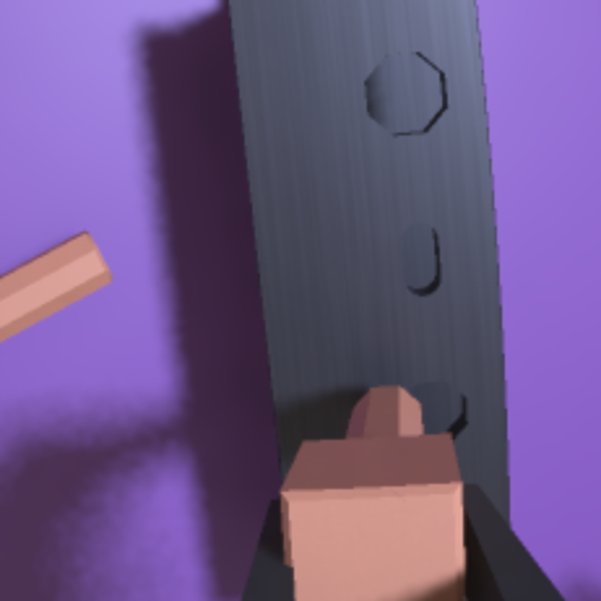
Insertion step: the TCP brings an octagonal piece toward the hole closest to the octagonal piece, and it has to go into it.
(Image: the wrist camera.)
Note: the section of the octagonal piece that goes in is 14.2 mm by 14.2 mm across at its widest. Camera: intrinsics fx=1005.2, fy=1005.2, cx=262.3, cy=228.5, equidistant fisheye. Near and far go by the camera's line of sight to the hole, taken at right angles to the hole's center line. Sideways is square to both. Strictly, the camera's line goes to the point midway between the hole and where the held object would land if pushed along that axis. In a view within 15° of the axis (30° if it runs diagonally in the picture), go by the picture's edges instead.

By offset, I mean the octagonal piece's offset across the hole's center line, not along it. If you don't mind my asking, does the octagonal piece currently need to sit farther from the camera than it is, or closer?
farther
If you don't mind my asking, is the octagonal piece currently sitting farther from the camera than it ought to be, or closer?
closer
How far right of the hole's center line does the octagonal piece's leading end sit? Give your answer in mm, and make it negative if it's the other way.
-9.6
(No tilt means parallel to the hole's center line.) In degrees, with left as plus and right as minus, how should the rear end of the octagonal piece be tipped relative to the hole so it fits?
-3.1°
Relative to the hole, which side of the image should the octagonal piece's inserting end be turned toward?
Left
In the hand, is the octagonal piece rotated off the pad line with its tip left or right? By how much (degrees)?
Right, 5.8°
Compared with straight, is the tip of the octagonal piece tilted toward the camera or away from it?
The tip is tilted 10.3° away from the camera.
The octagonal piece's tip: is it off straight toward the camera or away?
Away, by 10.3°.
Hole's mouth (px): (432, 415)
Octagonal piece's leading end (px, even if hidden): (387, 418)
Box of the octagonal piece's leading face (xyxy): [359, 390, 416, 445]
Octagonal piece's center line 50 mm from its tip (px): (383, 476)
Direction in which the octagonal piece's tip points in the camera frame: [0.14, -0.01, 0.99]
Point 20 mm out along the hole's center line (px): (445, 447)
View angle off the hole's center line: 21.3°
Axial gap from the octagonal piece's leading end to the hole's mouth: 11.7 mm
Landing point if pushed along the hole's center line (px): (382, 400)
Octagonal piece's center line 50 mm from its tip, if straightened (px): (415, 518)
